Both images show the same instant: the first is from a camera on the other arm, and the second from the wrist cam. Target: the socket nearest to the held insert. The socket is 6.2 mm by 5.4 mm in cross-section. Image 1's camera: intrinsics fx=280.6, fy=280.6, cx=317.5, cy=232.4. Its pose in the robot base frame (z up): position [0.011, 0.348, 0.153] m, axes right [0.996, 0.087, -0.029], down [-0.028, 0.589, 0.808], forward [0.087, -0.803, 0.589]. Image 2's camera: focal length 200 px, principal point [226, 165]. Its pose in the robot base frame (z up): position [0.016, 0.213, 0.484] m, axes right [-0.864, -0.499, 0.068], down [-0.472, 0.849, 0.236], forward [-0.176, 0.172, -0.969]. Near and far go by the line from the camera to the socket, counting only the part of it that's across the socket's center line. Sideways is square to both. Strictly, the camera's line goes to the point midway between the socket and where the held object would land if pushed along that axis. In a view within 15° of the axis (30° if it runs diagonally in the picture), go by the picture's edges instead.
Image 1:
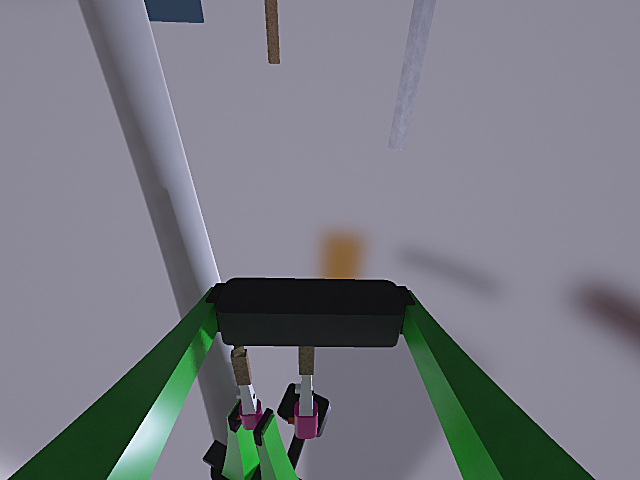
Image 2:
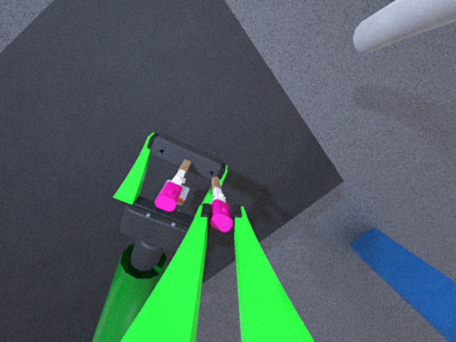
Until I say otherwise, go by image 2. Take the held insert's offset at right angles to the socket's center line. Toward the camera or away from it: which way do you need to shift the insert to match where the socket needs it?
Toward

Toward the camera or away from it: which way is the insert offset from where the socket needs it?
Away

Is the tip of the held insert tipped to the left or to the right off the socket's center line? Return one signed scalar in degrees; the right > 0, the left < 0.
-4

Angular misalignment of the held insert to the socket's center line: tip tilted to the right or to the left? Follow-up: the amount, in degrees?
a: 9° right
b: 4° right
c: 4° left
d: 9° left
c

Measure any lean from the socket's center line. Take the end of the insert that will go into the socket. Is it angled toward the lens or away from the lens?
Away from the lens

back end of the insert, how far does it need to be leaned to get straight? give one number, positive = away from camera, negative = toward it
+7°
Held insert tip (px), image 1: [237, 345]
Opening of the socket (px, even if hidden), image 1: [244, 330]
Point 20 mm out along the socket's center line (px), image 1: [248, 358]
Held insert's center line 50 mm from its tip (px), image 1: [246, 392]
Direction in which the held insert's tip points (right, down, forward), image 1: [0.06, -0.80, -0.60]
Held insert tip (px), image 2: [215, 178]
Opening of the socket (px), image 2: [211, 172]
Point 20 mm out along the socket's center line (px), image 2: [210, 180]
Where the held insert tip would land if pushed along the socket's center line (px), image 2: [215, 174]
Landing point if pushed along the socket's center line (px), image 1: [234, 330]

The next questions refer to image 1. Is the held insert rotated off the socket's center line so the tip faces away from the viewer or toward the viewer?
Toward

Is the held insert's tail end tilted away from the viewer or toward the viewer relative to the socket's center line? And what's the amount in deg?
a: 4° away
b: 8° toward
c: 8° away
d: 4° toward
c
